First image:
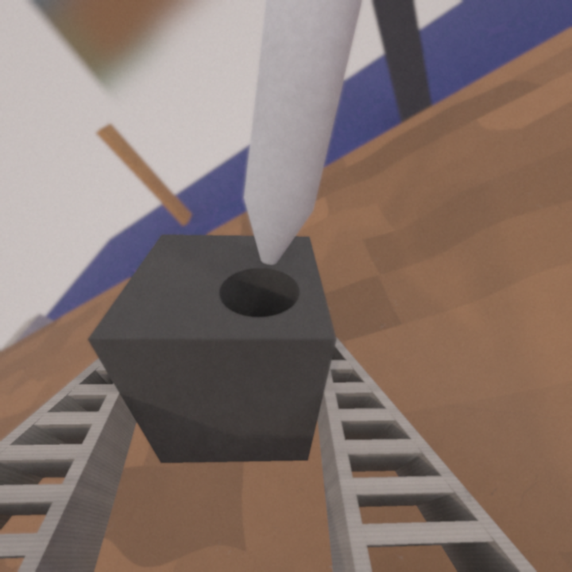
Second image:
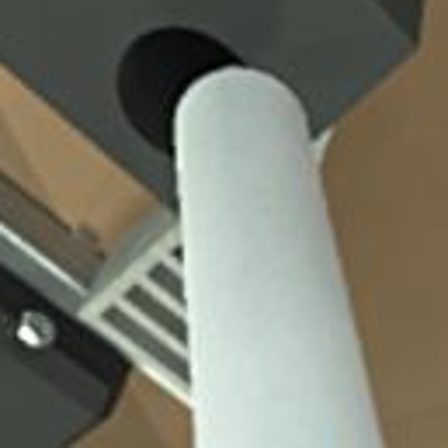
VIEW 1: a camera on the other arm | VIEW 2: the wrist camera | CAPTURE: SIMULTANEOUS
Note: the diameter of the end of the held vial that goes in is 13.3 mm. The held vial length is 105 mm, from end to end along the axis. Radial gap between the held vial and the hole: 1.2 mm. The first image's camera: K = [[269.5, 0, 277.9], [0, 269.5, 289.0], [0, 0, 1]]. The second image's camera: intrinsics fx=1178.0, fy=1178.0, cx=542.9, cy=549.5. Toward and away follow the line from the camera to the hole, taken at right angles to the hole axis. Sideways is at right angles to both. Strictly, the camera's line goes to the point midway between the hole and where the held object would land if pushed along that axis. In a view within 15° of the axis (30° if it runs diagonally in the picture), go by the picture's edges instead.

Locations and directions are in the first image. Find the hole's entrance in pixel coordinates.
[259, 289]
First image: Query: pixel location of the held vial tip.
[268, 261]
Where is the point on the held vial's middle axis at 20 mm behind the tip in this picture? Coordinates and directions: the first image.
[286, 157]
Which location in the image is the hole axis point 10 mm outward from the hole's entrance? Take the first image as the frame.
[258, 244]
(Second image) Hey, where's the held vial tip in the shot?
[235, 82]
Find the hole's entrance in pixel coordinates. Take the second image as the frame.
[188, 97]
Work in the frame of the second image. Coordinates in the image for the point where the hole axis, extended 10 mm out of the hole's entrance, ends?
[170, 138]
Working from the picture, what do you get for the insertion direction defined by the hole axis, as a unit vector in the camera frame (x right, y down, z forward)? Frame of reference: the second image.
[-0.02, -0.71, 0.71]
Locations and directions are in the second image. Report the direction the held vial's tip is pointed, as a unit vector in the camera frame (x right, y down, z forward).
[-0.24, -0.70, 0.67]
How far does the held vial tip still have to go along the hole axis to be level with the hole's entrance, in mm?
2.6 mm
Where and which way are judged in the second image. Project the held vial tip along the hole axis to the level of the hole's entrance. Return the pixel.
[238, 72]
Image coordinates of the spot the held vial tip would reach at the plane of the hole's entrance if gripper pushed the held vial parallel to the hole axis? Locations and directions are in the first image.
[268, 271]
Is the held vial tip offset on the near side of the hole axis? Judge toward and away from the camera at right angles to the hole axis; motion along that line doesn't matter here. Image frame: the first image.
No
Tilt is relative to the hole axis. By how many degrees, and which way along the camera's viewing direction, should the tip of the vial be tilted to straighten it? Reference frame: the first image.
9° away from the camera
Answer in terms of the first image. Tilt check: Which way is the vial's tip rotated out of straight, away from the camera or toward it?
The tip is rotated 9° toward the camera.
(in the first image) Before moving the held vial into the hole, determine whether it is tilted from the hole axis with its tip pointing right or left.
Left
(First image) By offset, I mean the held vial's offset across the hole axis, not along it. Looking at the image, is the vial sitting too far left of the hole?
No
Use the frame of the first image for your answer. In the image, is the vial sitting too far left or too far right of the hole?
Right
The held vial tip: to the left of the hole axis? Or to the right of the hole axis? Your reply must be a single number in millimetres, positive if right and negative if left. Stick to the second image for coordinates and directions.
3.9
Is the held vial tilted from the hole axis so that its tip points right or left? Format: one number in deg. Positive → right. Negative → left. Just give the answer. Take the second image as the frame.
-11
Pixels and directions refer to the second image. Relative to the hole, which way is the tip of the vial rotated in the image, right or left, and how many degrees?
Left, 11 degrees
